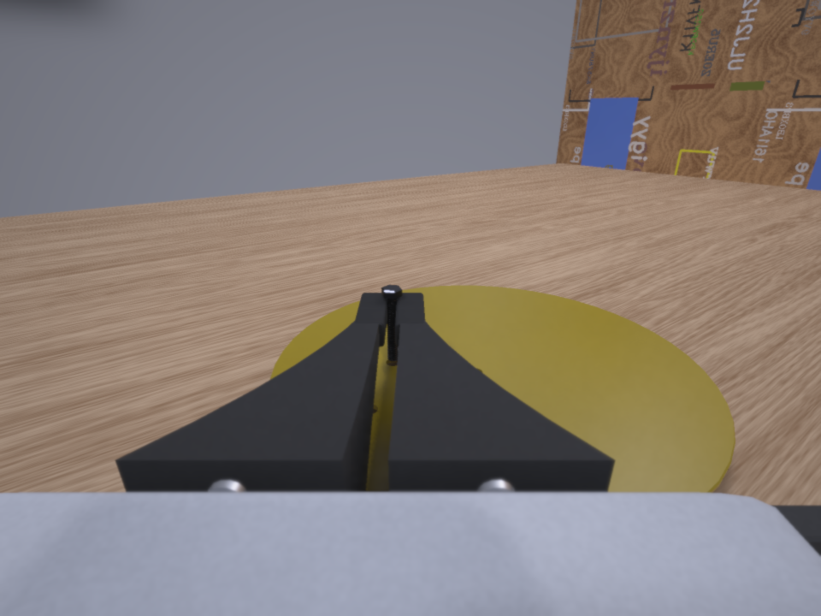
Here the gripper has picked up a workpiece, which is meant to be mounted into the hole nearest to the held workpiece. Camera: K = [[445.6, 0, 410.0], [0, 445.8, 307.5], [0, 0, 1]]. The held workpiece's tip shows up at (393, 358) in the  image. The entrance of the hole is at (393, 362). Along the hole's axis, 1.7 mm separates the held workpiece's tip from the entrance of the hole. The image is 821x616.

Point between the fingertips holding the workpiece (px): (392, 303)
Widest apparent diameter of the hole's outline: 15 px
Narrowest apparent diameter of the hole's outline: 8 px
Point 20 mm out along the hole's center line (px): (392, 311)
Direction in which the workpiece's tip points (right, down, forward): [0.00, 0.92, 0.40]
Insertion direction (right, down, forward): [0.00, 0.91, 0.40]
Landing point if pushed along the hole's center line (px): (393, 363)
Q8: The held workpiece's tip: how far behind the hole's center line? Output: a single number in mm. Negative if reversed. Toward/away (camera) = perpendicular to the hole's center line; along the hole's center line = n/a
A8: -0.6
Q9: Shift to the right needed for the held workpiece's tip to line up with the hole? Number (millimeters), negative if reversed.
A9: 0.0
